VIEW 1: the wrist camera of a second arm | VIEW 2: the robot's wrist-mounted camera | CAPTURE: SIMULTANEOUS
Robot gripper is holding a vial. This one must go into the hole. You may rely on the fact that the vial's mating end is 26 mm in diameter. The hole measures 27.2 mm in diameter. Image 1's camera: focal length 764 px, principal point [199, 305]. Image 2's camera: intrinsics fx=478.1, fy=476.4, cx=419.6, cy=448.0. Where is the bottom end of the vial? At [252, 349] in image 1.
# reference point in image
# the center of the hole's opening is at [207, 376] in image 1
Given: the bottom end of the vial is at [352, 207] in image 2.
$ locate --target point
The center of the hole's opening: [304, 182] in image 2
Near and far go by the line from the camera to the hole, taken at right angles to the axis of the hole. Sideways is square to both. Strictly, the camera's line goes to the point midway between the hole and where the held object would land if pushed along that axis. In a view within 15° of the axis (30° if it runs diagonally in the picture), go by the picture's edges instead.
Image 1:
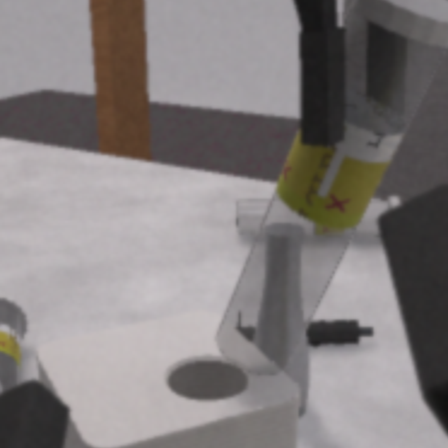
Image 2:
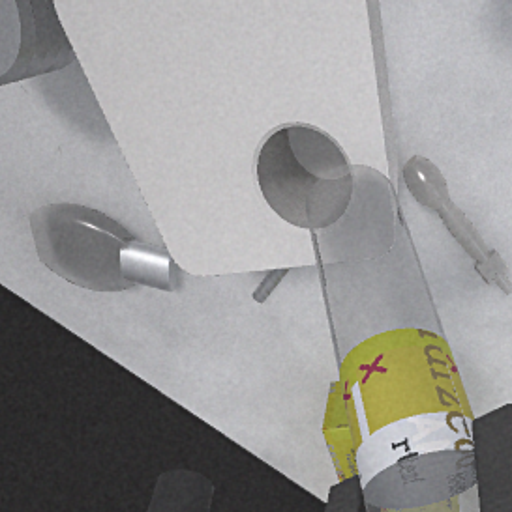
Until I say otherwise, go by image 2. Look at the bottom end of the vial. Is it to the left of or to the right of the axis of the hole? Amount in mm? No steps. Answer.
Right, 14.4 mm

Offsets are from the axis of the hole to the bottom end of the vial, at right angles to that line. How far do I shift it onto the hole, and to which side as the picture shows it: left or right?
14.4 mm to the left

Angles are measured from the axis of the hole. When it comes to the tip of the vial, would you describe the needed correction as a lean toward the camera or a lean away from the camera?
Away

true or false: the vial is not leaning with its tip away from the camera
true

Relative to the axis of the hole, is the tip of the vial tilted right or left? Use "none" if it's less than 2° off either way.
Left
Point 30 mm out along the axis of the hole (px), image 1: [207, 294]
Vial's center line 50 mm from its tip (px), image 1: [308, 224]
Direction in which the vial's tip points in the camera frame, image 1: [-0.29, 0.76, 0.58]
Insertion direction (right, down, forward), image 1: [0.01, 0.90, 0.43]
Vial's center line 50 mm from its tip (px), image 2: [389, 342]
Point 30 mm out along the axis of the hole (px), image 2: [286, 220]
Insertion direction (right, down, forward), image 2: [-0.02, -0.71, 0.71]
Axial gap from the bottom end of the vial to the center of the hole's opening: 9.6 mm
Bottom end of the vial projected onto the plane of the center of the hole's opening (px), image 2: [354, 196]
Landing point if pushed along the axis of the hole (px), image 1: [251, 374]
